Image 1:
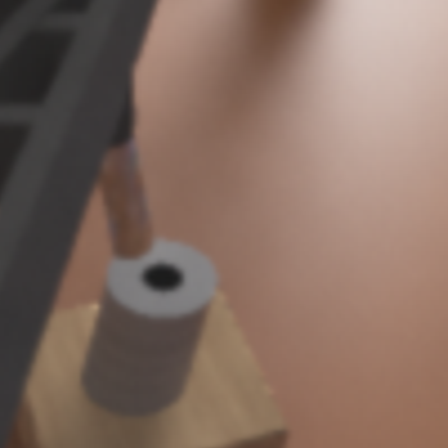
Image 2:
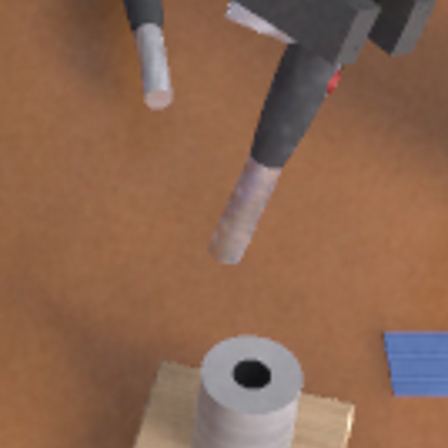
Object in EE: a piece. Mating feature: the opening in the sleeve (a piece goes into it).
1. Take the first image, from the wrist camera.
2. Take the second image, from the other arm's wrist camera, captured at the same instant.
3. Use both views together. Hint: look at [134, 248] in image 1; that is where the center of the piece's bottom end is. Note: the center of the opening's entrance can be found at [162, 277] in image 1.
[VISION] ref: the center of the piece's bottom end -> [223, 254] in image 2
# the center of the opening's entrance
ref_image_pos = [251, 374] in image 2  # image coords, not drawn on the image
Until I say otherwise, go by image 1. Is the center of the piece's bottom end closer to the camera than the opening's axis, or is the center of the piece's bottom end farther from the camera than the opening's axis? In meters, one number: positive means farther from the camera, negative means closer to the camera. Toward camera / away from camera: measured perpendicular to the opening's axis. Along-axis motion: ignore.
-0.0086

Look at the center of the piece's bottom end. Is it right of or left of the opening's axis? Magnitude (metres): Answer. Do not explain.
left, 0.0036 m

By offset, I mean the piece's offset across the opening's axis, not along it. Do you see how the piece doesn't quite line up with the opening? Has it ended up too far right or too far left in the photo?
It's ended up too far left.

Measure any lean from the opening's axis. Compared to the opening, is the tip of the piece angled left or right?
Right.

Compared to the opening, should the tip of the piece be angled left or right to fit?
Left.
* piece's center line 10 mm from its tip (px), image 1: [119, 167]
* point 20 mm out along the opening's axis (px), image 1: [202, 135]
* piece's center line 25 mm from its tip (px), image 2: [306, 70]
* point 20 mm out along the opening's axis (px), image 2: [271, 256]
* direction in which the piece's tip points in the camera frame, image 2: [-0.29, 0.75, 0.59]
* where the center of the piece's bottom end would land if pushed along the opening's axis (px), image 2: [215, 318]
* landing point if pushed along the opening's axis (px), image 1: [112, 329]
